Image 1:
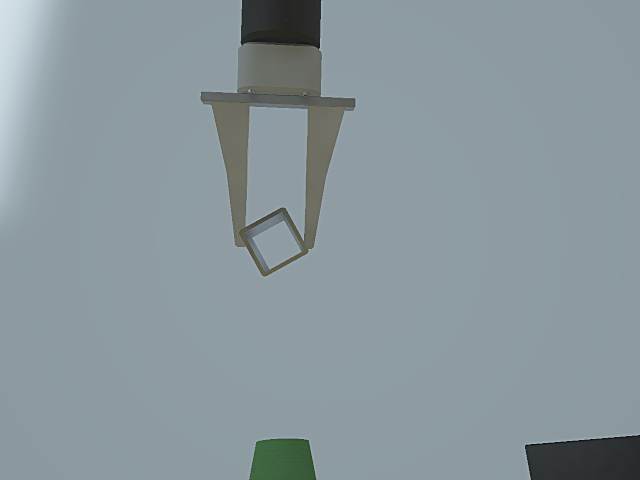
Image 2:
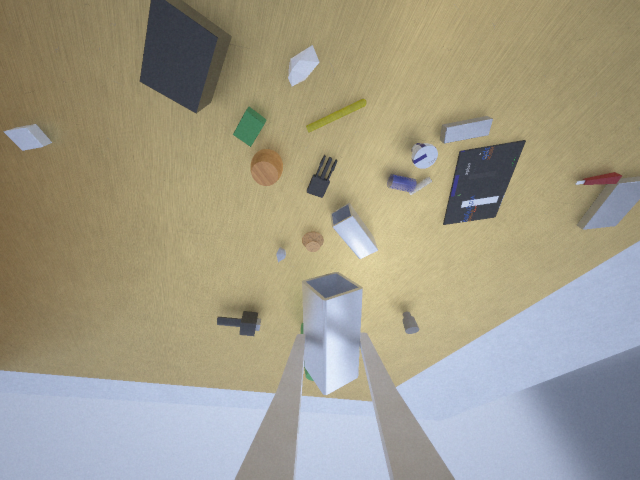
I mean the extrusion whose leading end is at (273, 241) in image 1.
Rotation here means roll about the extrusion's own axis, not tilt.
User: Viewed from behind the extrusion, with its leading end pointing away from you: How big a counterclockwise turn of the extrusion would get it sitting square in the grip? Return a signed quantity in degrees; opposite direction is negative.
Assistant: +30.4
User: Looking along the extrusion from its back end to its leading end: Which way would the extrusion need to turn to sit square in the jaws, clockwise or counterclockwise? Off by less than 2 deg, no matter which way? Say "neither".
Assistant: counterclockwise
